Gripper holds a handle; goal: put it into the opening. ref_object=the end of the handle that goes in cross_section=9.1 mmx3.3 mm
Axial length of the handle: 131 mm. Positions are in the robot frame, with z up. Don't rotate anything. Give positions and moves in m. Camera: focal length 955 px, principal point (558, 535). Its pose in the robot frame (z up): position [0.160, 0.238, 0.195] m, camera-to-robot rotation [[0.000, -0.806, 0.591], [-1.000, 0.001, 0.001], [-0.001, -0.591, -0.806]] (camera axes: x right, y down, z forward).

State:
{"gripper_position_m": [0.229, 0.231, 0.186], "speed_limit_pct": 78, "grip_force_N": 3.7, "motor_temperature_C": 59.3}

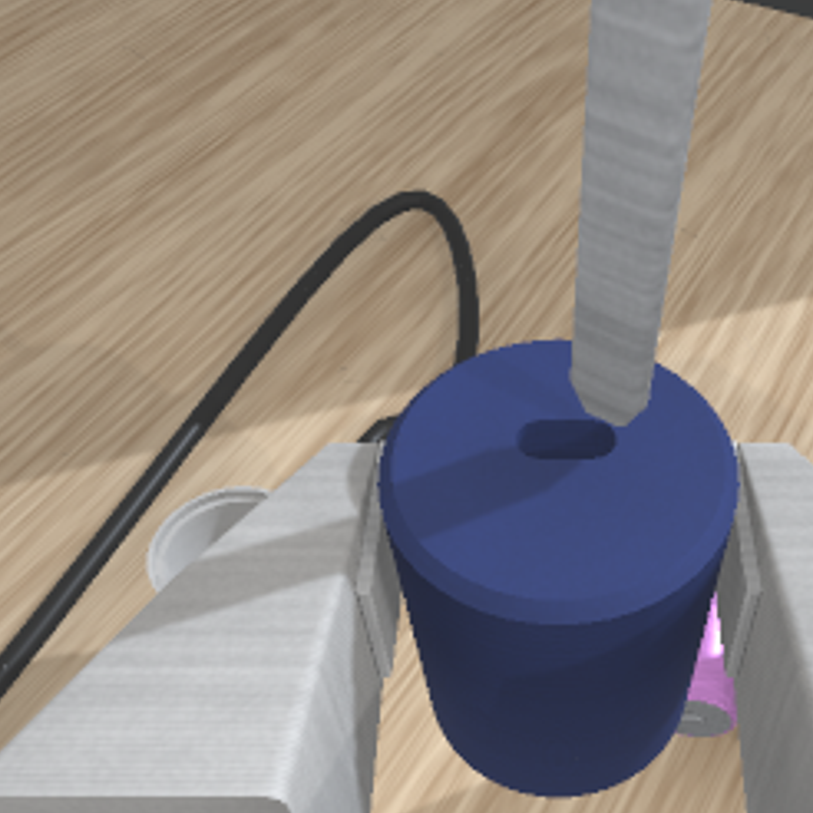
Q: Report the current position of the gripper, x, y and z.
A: [0.229, 0.231, 0.186]
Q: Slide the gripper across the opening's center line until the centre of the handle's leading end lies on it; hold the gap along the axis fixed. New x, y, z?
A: [0.229, 0.235, 0.186]
